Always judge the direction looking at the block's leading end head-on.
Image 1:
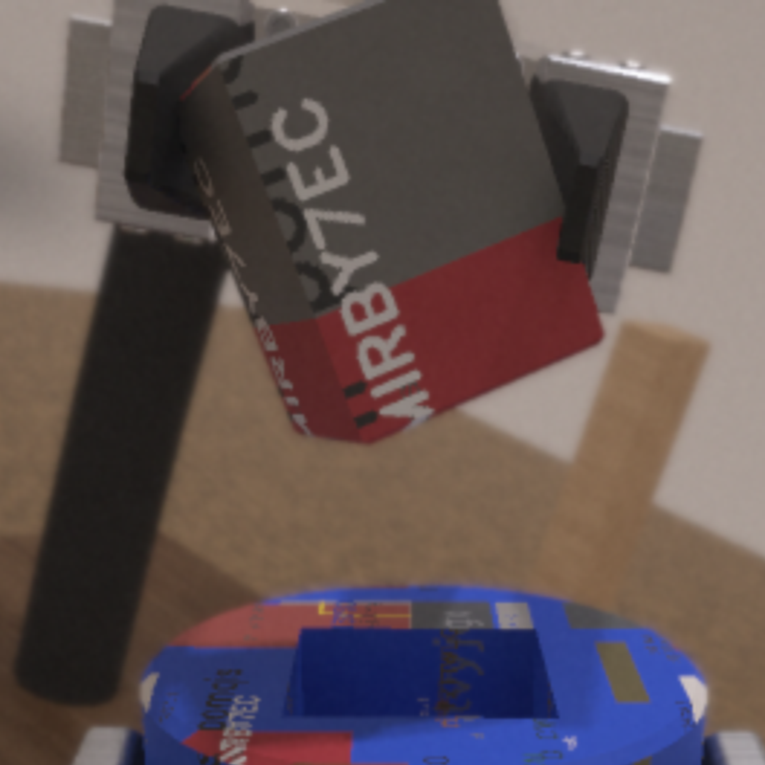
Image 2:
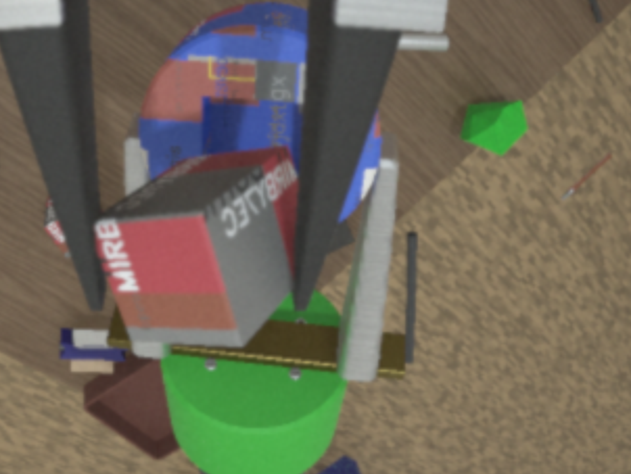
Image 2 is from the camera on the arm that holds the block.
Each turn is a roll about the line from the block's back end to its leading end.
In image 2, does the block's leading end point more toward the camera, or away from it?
Away
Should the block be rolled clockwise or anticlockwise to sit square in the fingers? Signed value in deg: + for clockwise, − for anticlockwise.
-19
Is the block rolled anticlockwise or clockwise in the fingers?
Clockwise
